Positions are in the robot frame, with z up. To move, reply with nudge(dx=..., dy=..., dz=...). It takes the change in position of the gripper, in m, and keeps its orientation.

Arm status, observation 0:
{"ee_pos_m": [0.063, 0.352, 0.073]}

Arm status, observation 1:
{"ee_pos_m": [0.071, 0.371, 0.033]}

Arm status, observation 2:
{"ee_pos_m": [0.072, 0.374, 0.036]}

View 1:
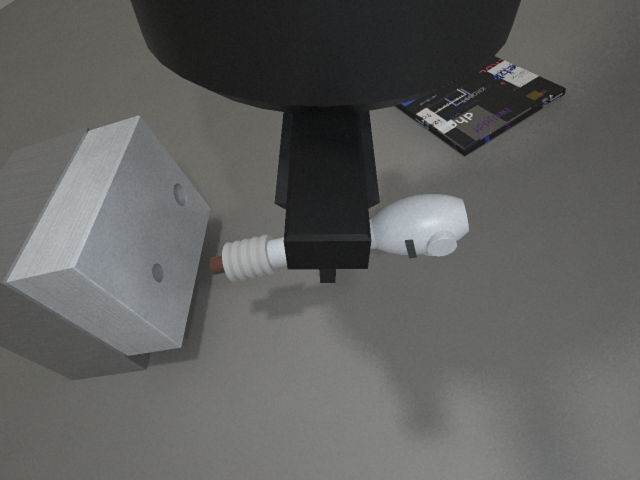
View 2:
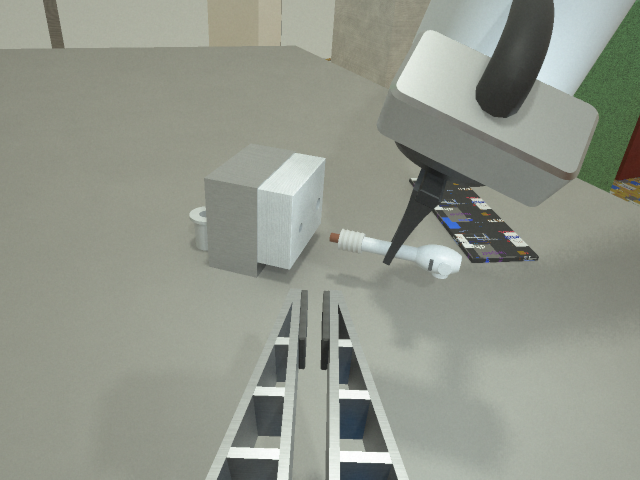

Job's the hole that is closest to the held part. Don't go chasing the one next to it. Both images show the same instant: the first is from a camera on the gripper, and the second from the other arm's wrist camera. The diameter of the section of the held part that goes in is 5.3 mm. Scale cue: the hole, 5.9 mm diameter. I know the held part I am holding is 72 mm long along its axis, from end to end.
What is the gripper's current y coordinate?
0.374
